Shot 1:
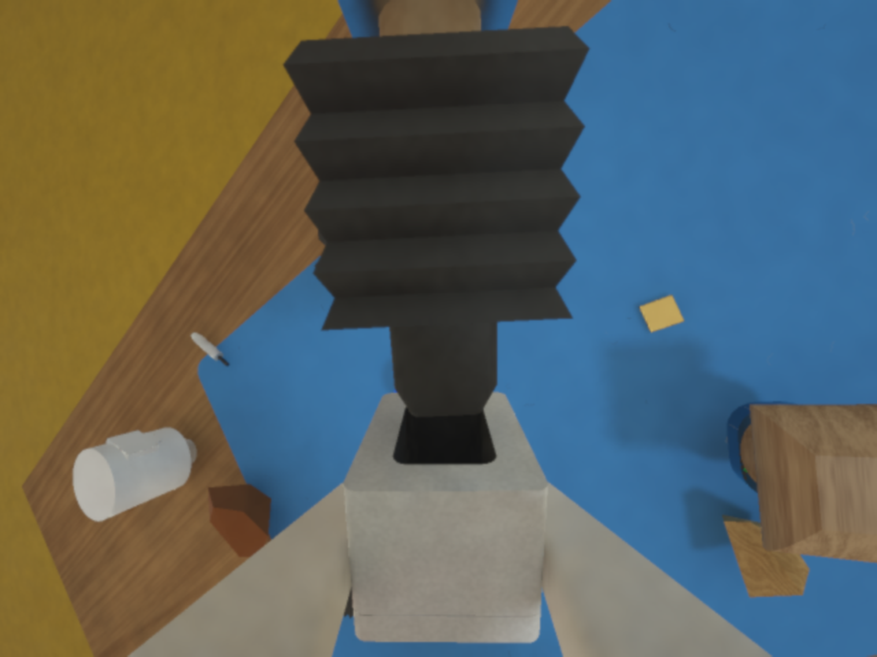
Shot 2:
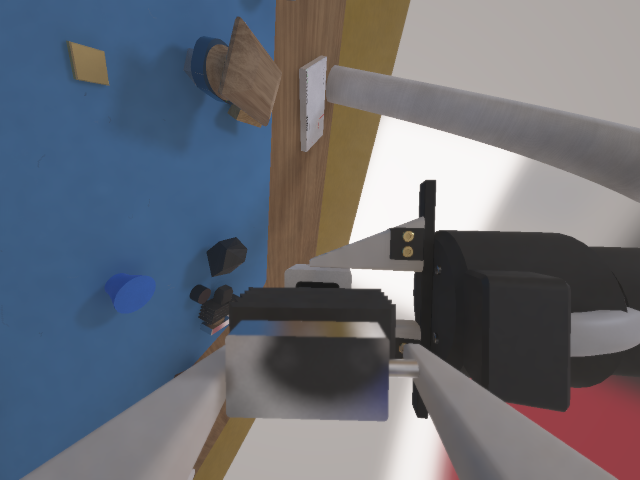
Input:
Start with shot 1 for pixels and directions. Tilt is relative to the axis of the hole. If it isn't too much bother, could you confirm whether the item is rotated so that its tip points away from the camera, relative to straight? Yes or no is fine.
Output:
Yes
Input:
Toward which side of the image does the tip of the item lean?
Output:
Right
